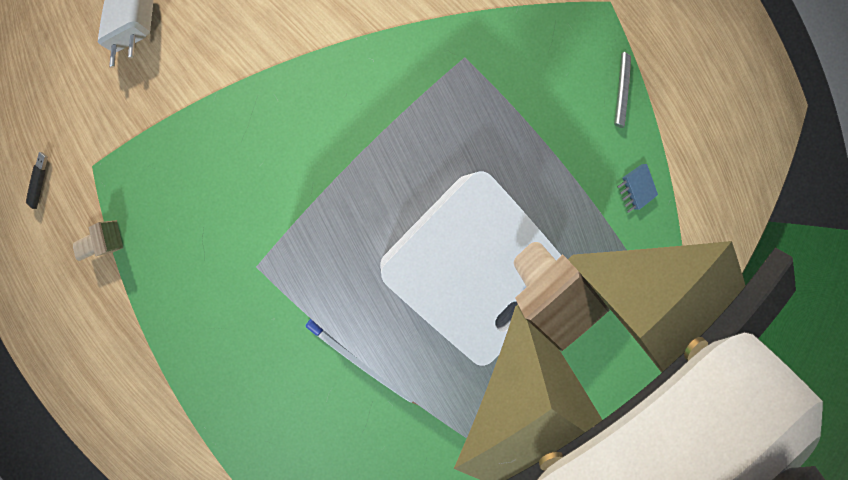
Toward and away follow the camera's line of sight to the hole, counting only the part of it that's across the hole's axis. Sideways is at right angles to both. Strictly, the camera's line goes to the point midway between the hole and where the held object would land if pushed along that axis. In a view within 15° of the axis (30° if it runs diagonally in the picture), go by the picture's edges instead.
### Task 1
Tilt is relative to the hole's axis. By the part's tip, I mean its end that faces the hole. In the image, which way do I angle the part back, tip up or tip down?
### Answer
Tip down
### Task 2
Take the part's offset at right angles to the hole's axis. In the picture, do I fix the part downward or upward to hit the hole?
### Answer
Fix it downward in the picture.
